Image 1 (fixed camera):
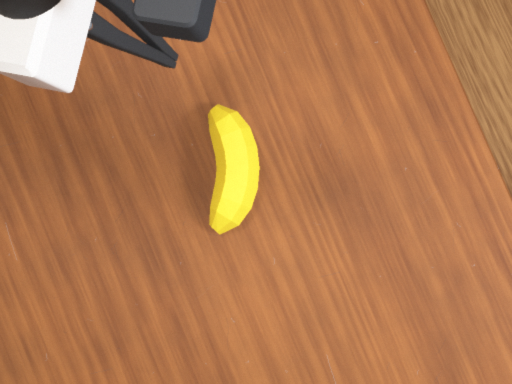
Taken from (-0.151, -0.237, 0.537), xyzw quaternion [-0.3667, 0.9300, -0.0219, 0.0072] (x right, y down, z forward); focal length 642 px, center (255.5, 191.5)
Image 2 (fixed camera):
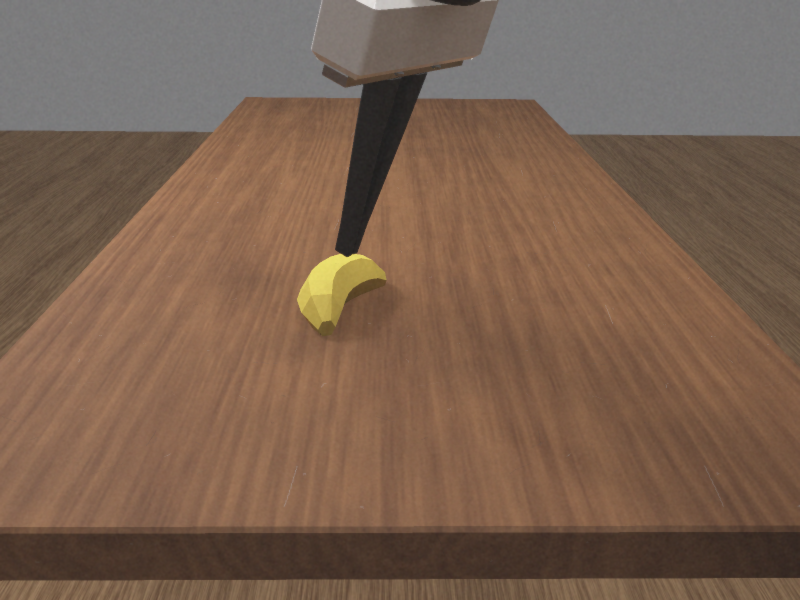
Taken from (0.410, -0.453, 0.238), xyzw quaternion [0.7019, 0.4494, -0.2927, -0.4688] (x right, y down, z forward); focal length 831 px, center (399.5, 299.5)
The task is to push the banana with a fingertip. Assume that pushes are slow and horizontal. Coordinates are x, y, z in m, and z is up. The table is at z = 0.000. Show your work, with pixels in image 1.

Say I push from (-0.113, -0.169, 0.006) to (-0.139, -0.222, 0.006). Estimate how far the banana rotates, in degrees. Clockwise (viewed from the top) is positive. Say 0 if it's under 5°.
Center of mass: (232, 168)
Path: (164, 250) to (231, 225)
Looking along the push, its line passes 0.043 m right of the center of mass.
Pushing on the right turns it counterclockwise.
Answer: -15
